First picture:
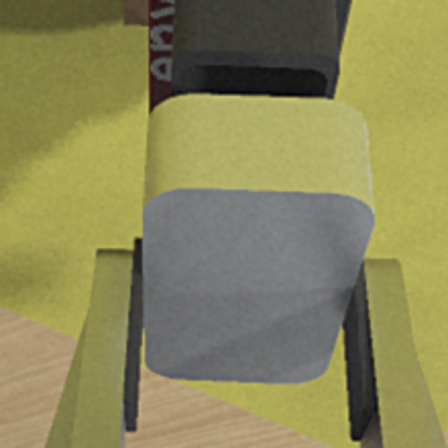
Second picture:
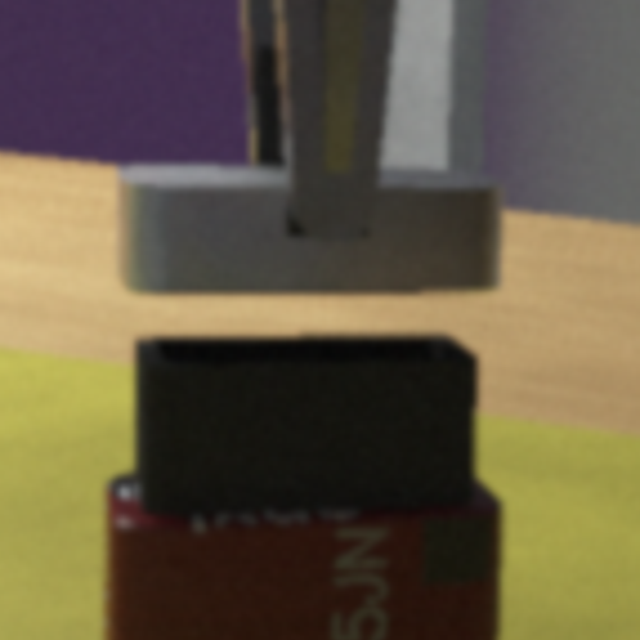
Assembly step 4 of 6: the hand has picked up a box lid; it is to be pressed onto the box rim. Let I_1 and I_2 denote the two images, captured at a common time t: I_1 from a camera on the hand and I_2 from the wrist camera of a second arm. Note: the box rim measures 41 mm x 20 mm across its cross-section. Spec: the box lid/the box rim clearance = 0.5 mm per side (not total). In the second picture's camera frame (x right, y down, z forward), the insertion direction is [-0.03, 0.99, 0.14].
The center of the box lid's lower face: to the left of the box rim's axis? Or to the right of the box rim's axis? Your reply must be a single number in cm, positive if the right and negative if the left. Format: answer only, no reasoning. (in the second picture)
0.0
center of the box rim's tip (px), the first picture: (244, 159)
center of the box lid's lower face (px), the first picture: (245, 213)
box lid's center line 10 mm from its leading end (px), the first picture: (245, 280)
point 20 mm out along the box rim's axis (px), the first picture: (245, 289)
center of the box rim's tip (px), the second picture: (305, 348)
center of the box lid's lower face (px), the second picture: (306, 279)
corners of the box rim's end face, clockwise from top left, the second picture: (133, 336), (447, 332), (484, 361), (144, 367)
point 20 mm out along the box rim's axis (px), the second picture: (308, 189)
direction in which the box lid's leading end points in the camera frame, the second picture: [-0.03, 0.99, 0.14]
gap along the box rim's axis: 0.9 cm
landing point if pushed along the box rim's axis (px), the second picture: (305, 348)
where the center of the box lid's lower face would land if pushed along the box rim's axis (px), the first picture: (244, 159)
